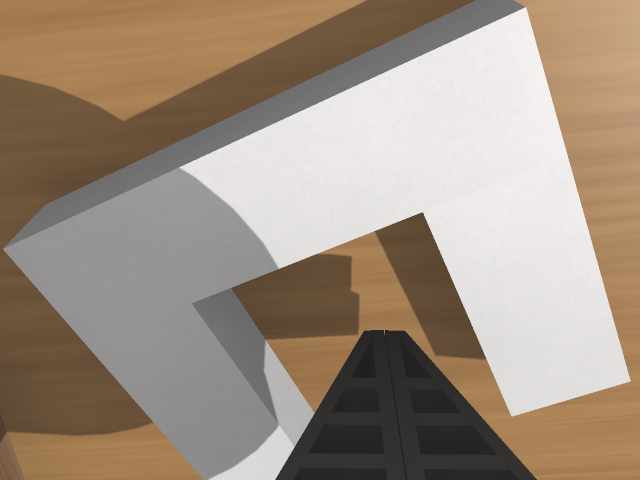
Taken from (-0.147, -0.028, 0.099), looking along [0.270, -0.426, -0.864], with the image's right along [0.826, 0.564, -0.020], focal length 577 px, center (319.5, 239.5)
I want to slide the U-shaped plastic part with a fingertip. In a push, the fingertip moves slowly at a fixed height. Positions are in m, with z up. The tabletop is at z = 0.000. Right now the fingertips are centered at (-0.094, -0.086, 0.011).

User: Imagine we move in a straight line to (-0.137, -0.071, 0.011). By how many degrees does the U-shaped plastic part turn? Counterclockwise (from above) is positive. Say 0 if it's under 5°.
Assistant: 0

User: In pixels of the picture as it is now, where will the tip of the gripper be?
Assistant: (231, 184)
